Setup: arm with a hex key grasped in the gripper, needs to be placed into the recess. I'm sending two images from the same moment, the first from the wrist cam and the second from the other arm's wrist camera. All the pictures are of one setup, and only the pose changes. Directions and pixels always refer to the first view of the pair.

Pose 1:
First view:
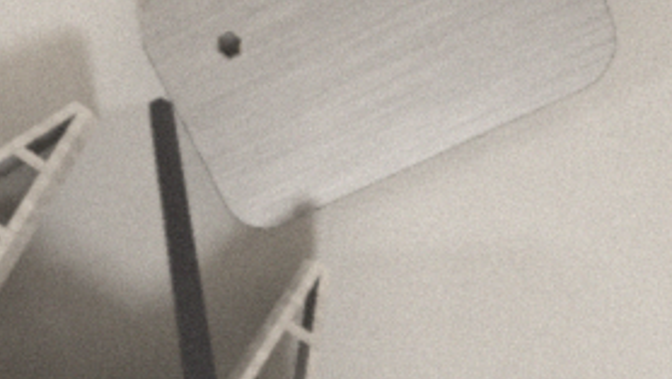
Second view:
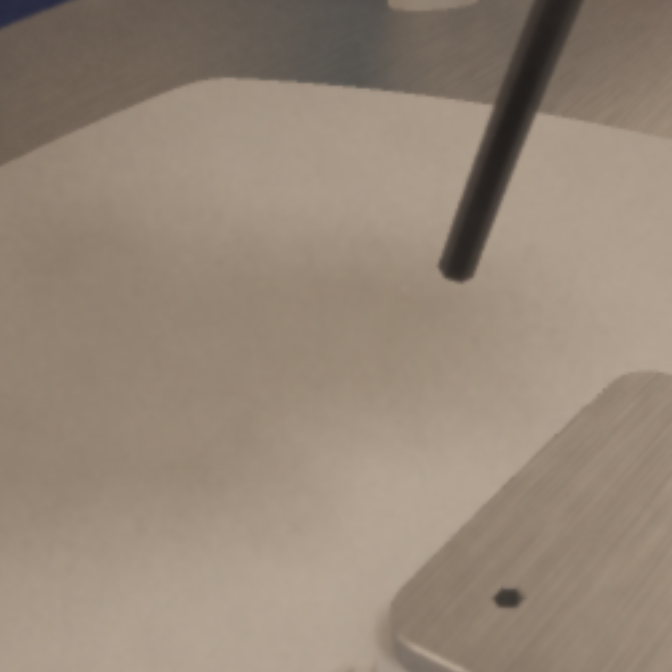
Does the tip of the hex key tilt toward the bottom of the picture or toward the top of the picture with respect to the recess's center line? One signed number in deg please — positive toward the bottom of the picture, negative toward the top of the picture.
-17
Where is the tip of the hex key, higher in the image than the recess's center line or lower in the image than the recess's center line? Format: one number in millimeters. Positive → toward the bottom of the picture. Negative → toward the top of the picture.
0.0

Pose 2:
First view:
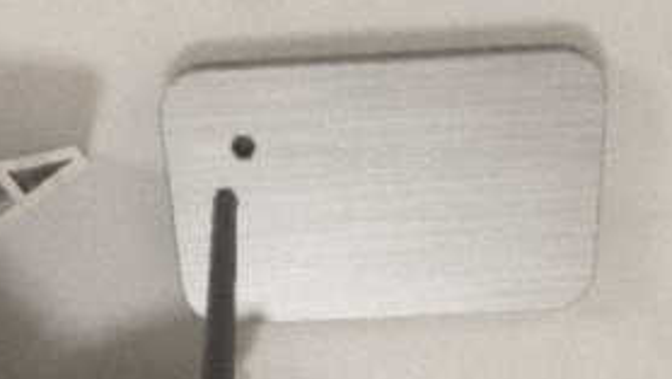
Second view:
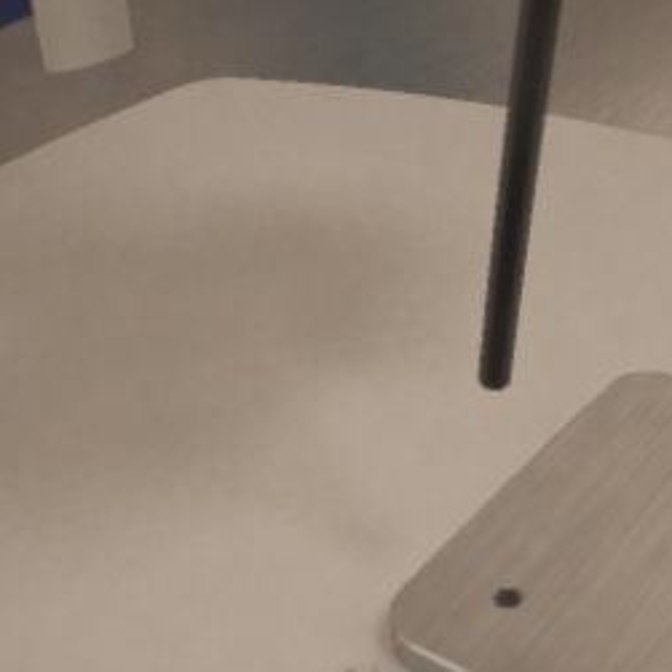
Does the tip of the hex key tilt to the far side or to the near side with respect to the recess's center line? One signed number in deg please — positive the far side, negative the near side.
-3
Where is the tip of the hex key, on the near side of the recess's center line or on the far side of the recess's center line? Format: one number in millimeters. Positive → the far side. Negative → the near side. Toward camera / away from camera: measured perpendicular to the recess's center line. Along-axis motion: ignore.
-1.3
